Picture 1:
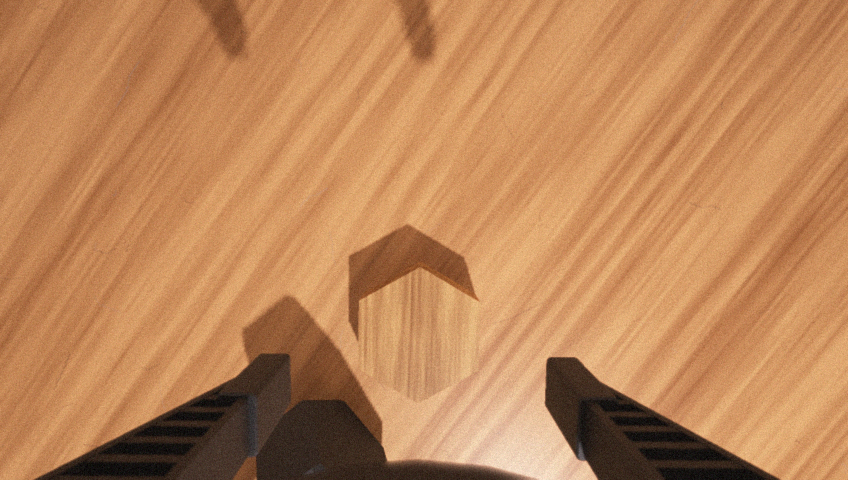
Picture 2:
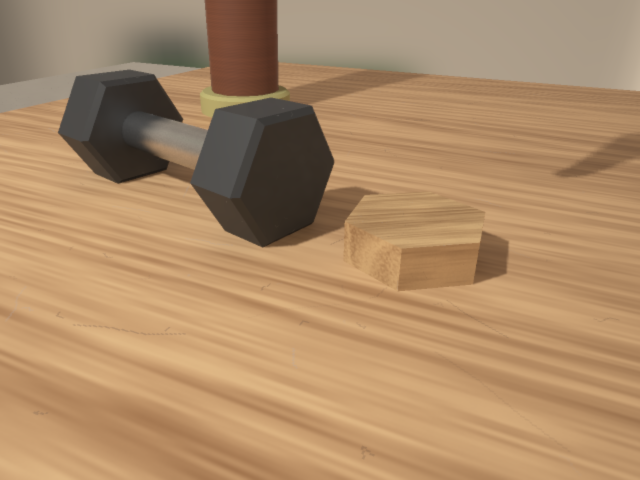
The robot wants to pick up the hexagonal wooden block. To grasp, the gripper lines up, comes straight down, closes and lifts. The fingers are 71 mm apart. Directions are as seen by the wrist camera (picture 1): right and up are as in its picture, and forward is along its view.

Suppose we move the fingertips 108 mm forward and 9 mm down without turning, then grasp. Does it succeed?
Yes

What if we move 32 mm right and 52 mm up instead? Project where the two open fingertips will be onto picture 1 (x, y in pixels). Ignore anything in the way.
(407, 193) and (660, 197)

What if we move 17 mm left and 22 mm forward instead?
(259, 357) and (475, 360)
